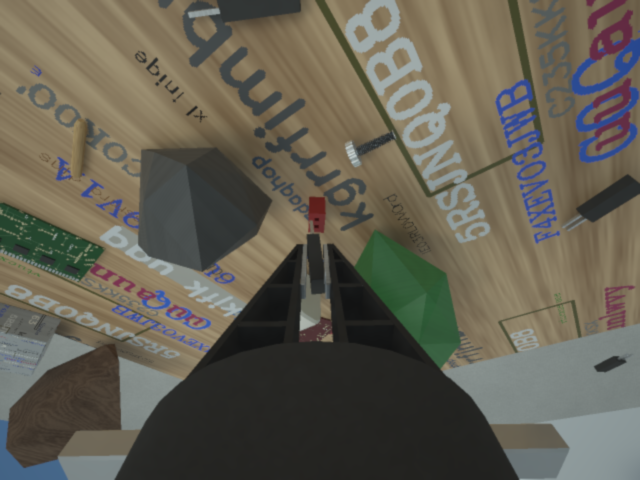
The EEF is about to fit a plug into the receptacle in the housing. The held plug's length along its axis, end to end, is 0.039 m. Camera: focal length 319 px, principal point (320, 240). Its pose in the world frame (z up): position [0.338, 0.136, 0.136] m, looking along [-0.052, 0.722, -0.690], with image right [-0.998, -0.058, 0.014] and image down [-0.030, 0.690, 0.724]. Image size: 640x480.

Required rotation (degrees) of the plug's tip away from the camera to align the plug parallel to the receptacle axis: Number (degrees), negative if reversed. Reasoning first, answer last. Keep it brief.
If it were straight, the plug would be seen about 44° from end-on
It's seen about 44° from end-on
Its tail end leans 44 - 44 = 0°
Answer: 0
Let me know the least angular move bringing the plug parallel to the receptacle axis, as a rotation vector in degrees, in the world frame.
[0, 5, 0]
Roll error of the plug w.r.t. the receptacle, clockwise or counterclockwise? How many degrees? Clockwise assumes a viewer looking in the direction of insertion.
Counterclockwise, 3 degrees
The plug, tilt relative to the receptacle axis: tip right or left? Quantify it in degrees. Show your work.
Tip at (311, 225)
30 mm back along its center line: (316, 271)
If it were straight, that would be at (310, 271)
The difference has a component of 5.6 px right
At about 2.23 px/mm, that's 5.6 / 2.23 = 2.5 mm
Its tail end leans asin(2.5 / 30) = 5° that way, so its tip points left
Answer: Left, 5 degrees
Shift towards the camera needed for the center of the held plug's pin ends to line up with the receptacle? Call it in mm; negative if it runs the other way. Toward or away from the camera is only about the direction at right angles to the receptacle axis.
-2.4
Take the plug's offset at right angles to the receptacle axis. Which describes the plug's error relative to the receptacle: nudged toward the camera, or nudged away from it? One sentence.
It's nudged toward the camera.
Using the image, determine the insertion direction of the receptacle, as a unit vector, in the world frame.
[0.00, 0.00, -1.00]
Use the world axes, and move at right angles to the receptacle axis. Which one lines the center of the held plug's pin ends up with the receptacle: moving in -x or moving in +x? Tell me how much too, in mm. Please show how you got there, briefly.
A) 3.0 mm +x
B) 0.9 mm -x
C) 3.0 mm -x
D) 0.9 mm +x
Move right ≈ 2.9 mm, along [-1.00, -0.05, 0.00]
Move away from the camera ≈ 2.4 mm, along [-0.05, 1.00, 0.00]
x: 2.9 × -1.0 + 2.4 × -0.05 = -3.0 mm
Answer: C
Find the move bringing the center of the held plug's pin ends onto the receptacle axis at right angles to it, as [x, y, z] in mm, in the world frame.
[-3.0, 2.3, 0.0]
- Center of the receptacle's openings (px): (316, 223)
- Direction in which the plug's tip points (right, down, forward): [-0.10, -0.72, 0.68]
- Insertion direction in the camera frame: [-0.01, -0.72, 0.69]
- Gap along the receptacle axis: 3.8 mm
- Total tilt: 5 degrees
